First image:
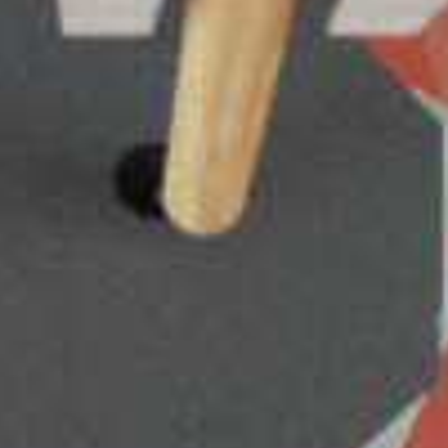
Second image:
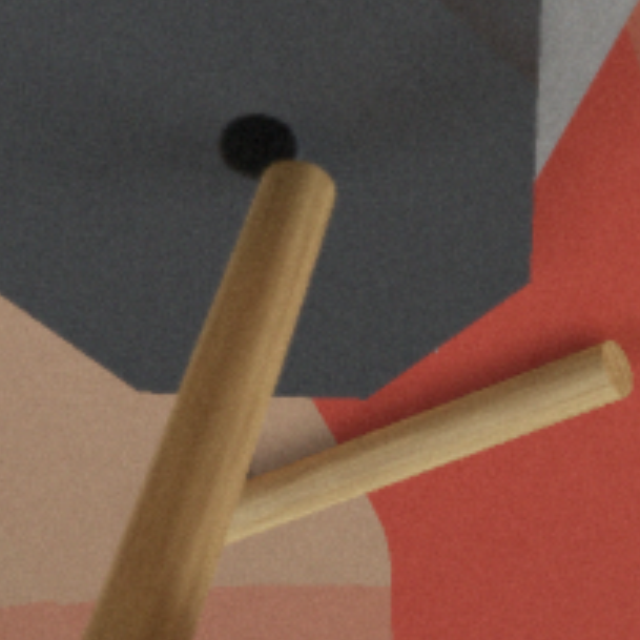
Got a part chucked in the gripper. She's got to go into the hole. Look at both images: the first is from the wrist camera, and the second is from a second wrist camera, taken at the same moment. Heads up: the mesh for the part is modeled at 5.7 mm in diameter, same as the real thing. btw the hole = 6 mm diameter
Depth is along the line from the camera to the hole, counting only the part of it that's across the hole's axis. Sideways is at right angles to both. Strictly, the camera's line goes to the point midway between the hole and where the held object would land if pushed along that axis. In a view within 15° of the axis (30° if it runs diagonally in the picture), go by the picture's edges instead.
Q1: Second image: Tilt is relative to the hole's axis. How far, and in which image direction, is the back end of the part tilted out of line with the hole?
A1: 4° to the left
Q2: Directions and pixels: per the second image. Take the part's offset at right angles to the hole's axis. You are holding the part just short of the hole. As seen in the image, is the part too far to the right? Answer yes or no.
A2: Yes
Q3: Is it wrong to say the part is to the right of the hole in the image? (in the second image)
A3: No
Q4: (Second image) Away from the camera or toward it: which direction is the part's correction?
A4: Toward the camera.
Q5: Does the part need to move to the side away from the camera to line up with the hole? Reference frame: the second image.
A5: No
